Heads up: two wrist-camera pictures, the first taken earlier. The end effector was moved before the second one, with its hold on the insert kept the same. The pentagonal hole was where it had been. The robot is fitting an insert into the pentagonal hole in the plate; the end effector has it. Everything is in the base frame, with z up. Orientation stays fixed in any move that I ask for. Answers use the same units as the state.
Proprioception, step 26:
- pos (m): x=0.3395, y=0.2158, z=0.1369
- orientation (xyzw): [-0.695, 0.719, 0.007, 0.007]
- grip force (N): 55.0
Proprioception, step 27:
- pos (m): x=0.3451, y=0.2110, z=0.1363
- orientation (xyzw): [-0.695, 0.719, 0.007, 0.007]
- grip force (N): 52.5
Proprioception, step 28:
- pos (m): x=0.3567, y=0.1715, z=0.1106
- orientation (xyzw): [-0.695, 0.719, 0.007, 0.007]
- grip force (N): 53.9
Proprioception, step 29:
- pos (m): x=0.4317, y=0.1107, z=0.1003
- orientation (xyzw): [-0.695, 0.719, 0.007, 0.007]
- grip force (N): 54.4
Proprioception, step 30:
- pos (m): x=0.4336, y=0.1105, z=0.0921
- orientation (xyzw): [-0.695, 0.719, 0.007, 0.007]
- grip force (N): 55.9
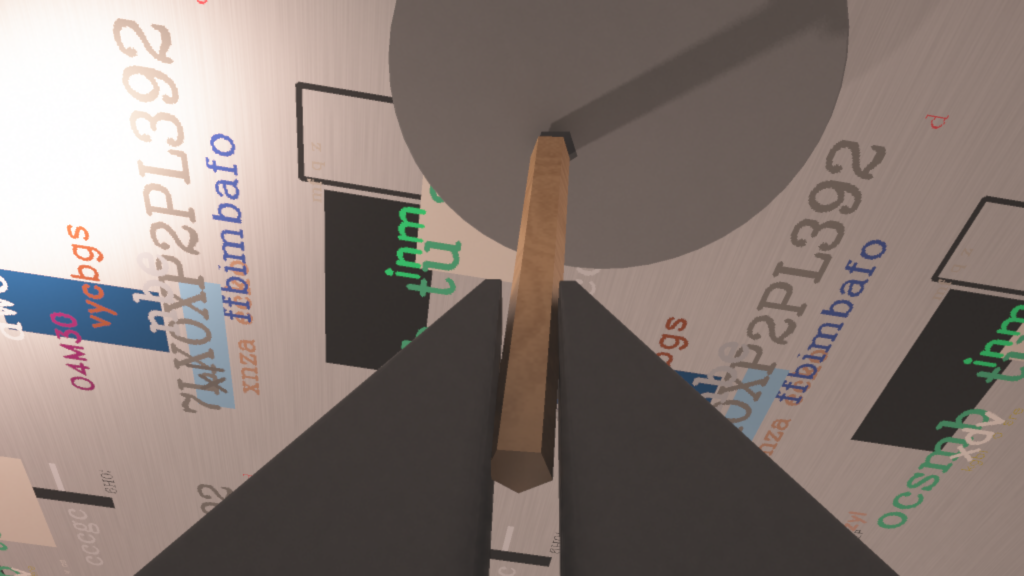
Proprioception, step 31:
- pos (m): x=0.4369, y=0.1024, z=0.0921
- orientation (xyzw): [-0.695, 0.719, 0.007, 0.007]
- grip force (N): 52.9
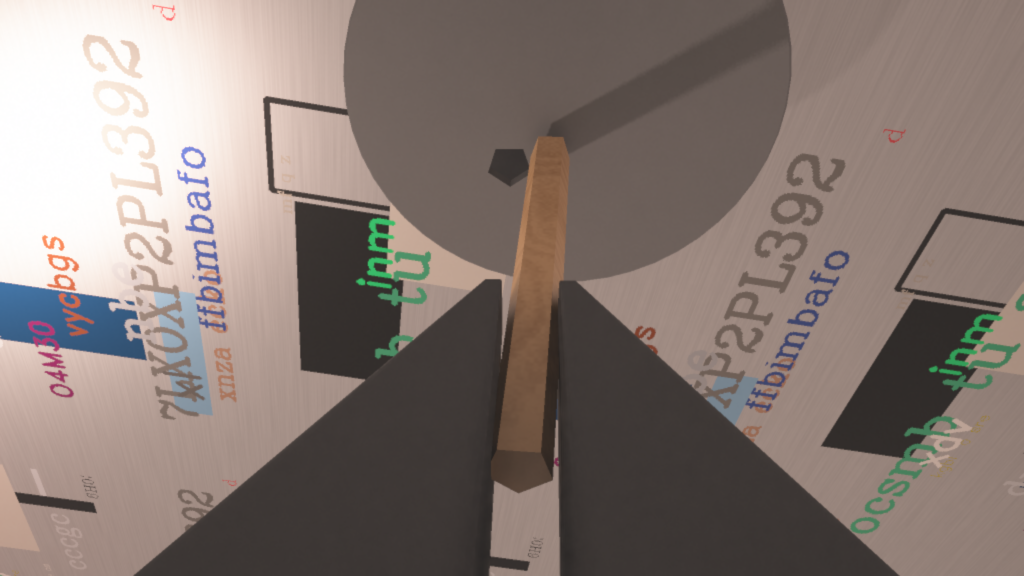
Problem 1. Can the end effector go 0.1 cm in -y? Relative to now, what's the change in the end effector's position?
x=0.0000, y=-0.0010, z=0.0000

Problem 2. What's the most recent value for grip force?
52.9 N
